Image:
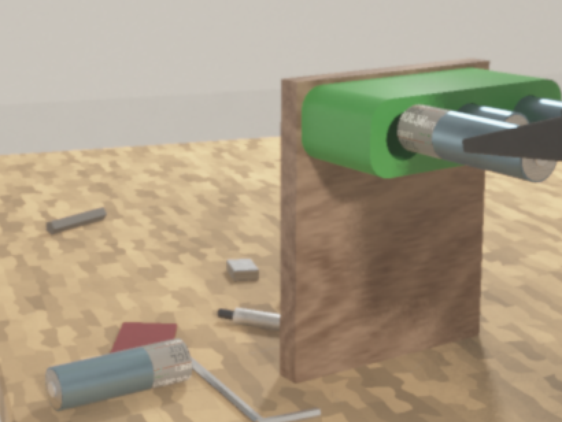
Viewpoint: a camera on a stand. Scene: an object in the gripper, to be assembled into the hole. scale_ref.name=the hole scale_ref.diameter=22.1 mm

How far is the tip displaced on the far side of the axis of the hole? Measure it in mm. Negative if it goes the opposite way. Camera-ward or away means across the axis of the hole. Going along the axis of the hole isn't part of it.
4.5
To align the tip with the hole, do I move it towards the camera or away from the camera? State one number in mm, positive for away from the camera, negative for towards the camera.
-4.5
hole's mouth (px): (405, 136)
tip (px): (415, 127)
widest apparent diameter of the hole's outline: 50 px
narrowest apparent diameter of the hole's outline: 37 px
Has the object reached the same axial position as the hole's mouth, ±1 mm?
yes
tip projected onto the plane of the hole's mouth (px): (415, 127)
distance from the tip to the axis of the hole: 6.5 mm
